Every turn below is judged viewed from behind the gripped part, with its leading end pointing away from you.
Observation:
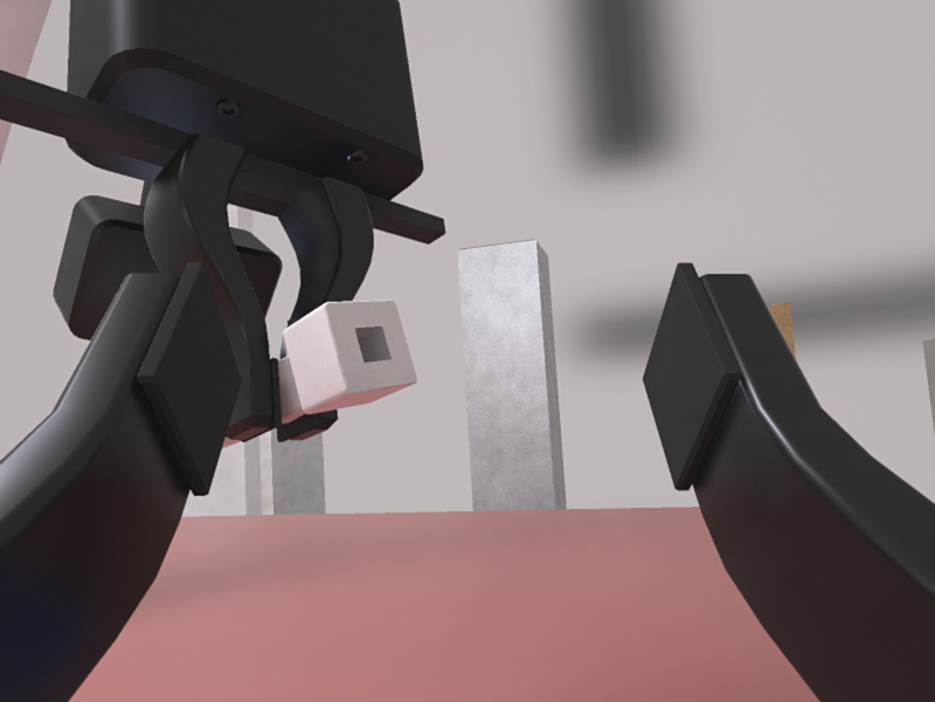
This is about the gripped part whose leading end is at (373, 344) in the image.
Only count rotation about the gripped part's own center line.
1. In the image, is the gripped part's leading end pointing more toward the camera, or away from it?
Toward
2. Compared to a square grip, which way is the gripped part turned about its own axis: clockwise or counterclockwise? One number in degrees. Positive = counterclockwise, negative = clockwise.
-11
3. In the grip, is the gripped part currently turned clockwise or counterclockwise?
Clockwise
